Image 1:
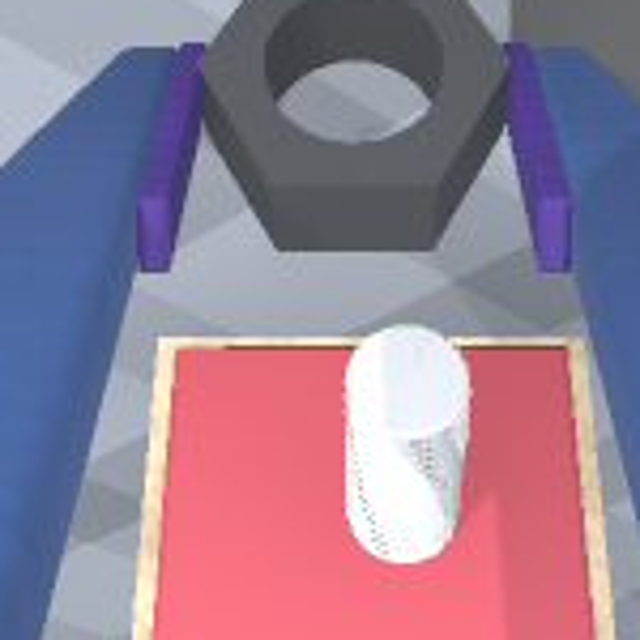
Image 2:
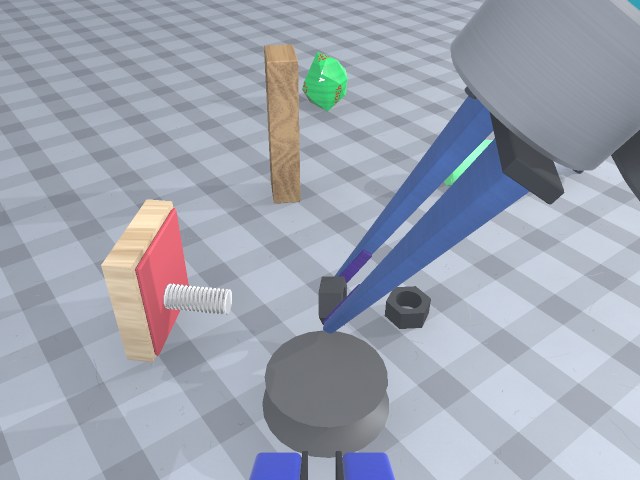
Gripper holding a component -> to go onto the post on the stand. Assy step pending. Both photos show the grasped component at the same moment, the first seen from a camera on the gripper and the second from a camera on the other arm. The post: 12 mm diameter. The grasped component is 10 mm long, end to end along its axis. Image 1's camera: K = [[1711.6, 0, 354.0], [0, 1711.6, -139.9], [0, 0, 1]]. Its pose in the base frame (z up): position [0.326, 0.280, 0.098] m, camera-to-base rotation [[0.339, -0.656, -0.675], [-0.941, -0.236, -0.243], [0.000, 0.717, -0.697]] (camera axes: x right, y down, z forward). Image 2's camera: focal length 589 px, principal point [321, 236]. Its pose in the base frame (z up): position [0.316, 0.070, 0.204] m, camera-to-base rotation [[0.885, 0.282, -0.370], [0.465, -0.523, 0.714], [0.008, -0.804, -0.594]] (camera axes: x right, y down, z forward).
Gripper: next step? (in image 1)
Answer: Swing the component's back end 5.9° away from the camera, pivoting on its leading end. Shift the component 5 mm right and 2 mm away from the camera. Then guide it straight on.
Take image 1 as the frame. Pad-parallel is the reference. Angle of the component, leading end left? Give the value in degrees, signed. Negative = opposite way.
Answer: -0.2
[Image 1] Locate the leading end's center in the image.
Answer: [354, 134]
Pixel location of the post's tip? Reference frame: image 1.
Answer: [407, 378]
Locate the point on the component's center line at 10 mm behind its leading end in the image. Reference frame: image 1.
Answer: [354, 63]
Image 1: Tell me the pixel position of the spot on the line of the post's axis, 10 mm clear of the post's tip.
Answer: [410, 324]
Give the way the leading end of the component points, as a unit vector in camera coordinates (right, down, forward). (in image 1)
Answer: [0.00, 0.62, 0.78]
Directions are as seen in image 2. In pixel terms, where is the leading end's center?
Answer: [322, 300]
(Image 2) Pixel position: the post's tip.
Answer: [229, 302]
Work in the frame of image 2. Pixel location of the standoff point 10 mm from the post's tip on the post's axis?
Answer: [250, 304]
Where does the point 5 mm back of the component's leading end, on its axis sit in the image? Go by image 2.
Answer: [333, 300]
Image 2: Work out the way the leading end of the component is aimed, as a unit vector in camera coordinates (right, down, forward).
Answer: [-0.99, 0.00, 0.16]
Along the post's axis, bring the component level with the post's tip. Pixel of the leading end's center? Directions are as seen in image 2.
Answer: [231, 291]
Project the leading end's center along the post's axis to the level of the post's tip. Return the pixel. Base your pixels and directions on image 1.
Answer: [355, 398]
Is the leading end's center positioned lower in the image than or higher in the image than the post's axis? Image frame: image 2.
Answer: higher
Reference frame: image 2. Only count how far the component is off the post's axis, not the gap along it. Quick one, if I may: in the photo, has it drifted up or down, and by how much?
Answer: Up, 5 mm
